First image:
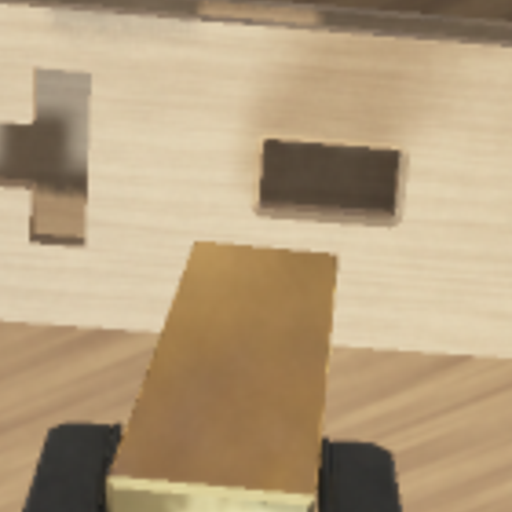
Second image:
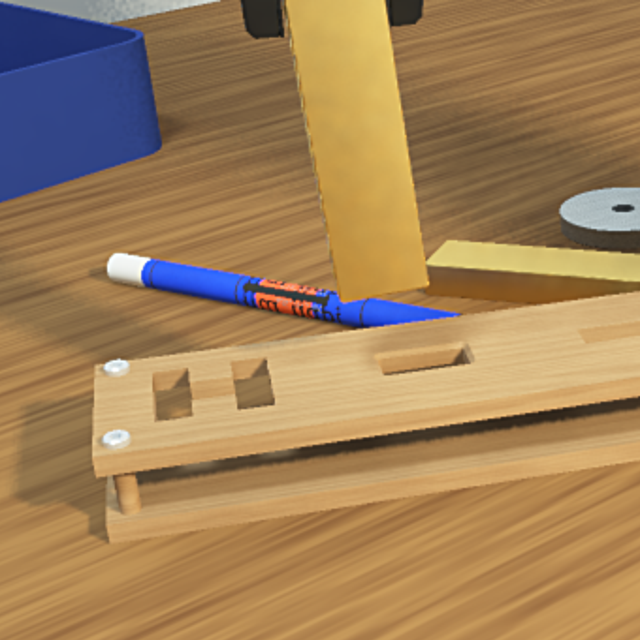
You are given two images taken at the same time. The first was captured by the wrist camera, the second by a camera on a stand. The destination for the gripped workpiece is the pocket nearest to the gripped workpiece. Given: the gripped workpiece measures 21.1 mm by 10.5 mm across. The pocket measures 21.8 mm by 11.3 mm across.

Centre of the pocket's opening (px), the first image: (330, 181)
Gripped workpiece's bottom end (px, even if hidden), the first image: (264, 280)
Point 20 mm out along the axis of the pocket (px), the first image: (333, 218)
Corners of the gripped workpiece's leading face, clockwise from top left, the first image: (198, 243), (334, 256), (328, 316), (194, 303)
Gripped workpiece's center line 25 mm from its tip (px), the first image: (250, 340)
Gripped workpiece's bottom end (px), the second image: (382, 288)
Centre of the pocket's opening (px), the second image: (424, 358)
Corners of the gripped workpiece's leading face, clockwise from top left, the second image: (338, 289), (420, 273), (427, 287), (342, 303)
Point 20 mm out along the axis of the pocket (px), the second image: (417, 283)
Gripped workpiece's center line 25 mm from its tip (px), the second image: (365, 187)
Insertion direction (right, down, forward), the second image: [0.04, 0.88, 0.48]
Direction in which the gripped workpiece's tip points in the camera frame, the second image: [0.10, 0.87, 0.48]
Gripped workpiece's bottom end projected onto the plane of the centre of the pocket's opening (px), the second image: (391, 378)
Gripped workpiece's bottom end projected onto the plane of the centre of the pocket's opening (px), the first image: (265, 231)

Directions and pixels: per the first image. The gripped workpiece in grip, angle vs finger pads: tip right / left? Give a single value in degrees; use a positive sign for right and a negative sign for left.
4

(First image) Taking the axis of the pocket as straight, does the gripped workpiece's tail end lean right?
No

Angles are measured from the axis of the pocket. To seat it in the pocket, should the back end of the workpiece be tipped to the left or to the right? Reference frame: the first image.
right

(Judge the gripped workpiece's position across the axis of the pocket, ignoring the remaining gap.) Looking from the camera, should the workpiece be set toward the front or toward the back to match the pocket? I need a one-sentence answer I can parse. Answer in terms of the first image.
It should be set toward the front.

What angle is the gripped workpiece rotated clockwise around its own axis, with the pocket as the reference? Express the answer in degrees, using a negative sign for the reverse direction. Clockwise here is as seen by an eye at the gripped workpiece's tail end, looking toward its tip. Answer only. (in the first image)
0

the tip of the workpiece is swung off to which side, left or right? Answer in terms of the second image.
right
